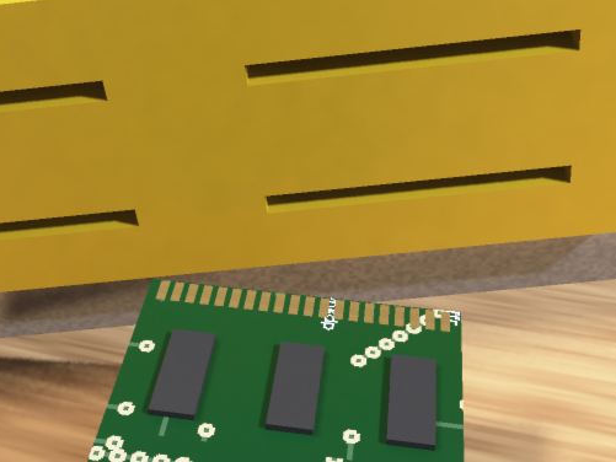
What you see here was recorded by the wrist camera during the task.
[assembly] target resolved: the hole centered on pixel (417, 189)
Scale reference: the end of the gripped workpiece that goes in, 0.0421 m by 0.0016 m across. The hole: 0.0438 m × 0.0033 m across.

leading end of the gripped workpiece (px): [303, 298]
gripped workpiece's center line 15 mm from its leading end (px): [289, 383]
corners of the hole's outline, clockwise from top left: [264, 196], [571, 165], [570, 183], [267, 213]
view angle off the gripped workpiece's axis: 44°
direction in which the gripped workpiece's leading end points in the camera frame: [0.14, -0.53, 0.84]
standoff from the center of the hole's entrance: 14.0 mm
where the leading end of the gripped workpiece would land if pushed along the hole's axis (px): [299, 229]
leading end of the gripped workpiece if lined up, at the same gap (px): [432, 257]

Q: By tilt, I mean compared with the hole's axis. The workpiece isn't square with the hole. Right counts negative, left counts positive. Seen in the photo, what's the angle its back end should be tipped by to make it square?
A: -9°

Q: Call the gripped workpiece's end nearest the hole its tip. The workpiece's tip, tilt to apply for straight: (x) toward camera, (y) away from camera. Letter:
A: x

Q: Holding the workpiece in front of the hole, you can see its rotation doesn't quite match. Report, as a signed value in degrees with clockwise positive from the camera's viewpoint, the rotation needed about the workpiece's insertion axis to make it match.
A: -7 degrees

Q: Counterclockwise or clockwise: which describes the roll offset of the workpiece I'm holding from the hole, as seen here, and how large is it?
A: Clockwise, 7°.

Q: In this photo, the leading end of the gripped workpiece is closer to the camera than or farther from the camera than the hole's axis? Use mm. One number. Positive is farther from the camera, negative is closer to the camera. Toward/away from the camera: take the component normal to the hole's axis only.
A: 4.7

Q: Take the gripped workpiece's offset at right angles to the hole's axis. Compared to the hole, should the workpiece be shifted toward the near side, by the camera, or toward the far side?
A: Toward the near side, 4.7 mm.
